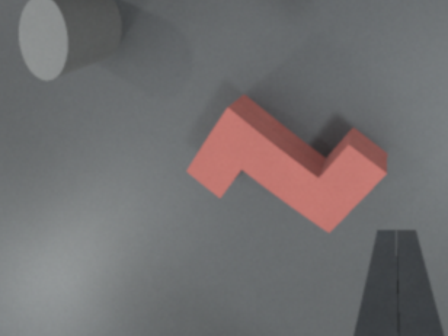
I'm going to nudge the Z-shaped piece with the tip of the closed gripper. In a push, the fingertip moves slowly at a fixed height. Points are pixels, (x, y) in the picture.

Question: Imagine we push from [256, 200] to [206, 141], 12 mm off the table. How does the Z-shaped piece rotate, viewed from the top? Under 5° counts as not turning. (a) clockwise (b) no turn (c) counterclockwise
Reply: a
